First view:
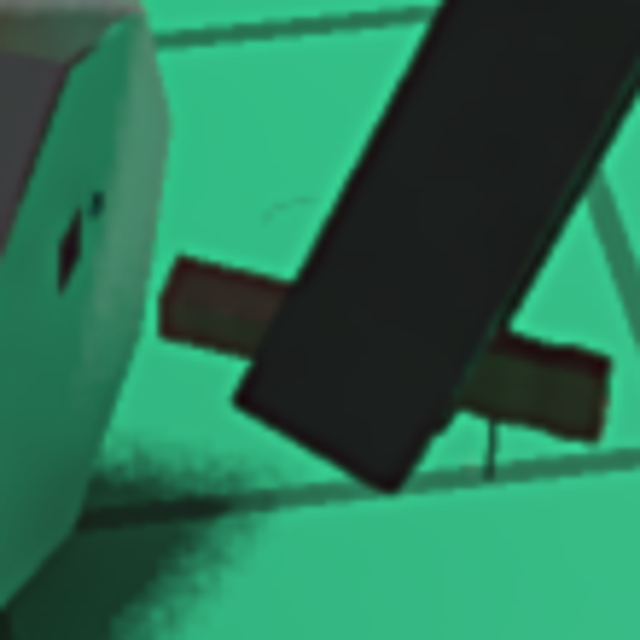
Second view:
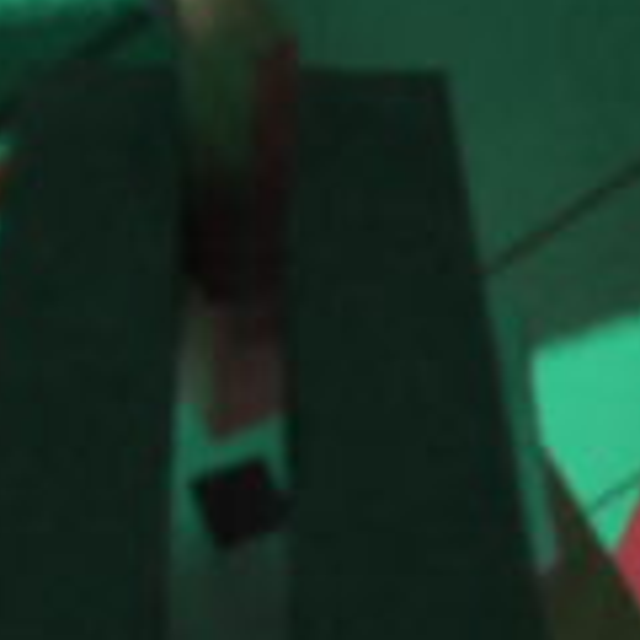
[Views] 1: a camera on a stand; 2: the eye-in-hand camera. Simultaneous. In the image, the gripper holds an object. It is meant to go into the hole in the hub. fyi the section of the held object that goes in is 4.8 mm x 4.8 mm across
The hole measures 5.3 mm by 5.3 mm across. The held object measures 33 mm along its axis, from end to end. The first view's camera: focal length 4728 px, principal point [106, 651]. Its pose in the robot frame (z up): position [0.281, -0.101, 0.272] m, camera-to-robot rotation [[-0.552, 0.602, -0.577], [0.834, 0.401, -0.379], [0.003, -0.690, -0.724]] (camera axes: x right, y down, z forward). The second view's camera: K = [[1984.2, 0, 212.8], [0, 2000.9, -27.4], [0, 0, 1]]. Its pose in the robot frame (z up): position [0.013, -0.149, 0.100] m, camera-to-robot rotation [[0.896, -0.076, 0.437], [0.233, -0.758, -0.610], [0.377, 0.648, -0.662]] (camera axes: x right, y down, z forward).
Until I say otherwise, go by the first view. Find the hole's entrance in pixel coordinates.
[70, 250]
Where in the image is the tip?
[167, 296]
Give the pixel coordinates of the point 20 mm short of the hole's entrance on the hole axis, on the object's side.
[330, 312]
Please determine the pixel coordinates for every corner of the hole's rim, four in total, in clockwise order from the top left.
[82, 200], [82, 255], [57, 300], [57, 246]
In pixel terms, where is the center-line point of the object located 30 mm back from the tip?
[563, 391]
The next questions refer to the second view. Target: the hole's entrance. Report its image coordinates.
[240, 501]
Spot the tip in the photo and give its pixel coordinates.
[228, 401]
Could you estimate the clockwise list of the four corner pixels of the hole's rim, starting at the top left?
[183, 479], [263, 451], [298, 523], [216, 553]
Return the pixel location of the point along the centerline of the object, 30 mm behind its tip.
[238, 44]
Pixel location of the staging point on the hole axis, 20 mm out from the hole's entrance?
[247, 300]
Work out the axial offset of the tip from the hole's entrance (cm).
0.76 cm
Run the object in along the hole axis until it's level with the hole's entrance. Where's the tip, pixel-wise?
[226, 472]
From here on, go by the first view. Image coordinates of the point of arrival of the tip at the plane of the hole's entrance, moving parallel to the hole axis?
[70, 272]
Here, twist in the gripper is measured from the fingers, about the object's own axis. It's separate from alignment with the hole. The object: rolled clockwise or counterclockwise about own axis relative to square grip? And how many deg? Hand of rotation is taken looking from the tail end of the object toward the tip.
counterclockwise, 28°
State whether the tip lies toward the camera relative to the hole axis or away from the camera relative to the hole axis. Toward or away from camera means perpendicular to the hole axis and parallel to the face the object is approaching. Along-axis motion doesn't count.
away
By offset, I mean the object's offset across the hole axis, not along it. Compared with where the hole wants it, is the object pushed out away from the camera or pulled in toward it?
Pushed out
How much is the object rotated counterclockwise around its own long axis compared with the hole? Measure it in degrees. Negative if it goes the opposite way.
4
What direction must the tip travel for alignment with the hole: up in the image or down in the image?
up
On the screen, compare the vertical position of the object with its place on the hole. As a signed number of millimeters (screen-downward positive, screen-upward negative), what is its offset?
+1.6 mm
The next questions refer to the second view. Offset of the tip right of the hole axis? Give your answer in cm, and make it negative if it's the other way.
-0.09
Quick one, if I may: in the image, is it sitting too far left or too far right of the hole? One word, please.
left
